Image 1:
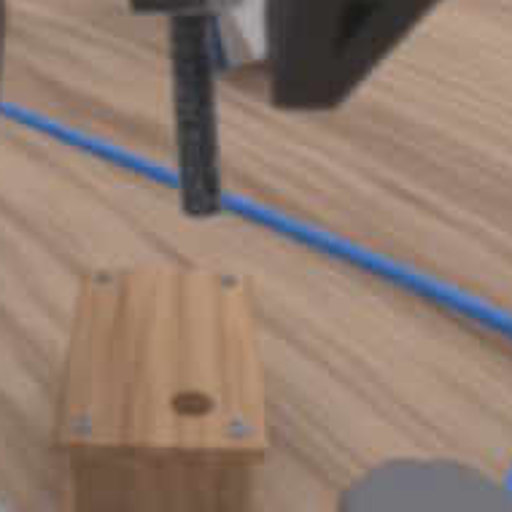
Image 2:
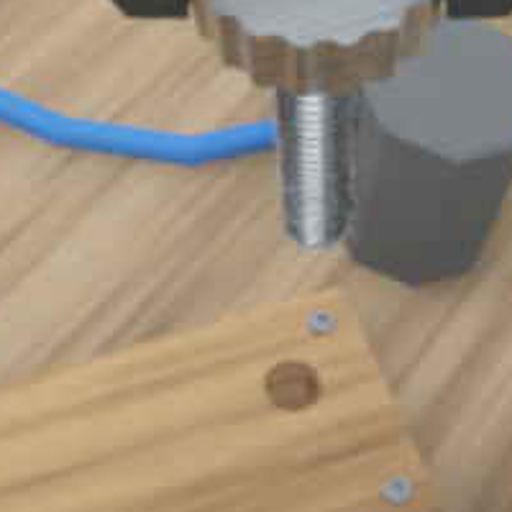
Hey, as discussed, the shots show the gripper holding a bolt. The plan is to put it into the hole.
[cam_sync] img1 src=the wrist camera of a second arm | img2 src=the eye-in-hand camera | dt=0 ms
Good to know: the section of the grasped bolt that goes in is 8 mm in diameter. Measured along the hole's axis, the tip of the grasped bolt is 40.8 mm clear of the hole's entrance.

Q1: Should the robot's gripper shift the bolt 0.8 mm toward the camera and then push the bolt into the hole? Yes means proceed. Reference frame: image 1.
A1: No. Swing the bolt's back end 5° right and 9° toward the camera, pivoting on its bottom. Then make that move, and slide it straight in.
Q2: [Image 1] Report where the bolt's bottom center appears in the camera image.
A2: (201, 212)
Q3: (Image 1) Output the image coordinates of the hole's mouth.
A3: (191, 403)
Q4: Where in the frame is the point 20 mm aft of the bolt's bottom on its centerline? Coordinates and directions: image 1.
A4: (194, 100)
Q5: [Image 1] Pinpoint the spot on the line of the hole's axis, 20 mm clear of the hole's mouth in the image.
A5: (195, 316)
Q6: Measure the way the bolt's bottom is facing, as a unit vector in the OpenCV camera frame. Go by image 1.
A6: [0.08, 0.85, 0.53]
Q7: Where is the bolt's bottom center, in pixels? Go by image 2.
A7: (316, 221)
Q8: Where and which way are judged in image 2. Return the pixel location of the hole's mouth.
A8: (292, 385)
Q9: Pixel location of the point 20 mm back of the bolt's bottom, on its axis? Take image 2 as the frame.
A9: (316, 115)
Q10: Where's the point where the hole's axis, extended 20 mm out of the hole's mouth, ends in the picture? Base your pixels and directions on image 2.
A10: (305, 317)
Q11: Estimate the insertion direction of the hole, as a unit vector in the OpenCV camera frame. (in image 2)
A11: [-0.11, 0.45, 0.89]
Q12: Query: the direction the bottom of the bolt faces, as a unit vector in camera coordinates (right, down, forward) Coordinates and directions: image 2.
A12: [0.00, 0.32, 0.95]
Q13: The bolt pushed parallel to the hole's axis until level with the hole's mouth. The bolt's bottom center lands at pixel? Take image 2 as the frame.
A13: (286, 384)
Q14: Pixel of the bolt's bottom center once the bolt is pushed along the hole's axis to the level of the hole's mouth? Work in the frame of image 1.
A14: (193, 401)
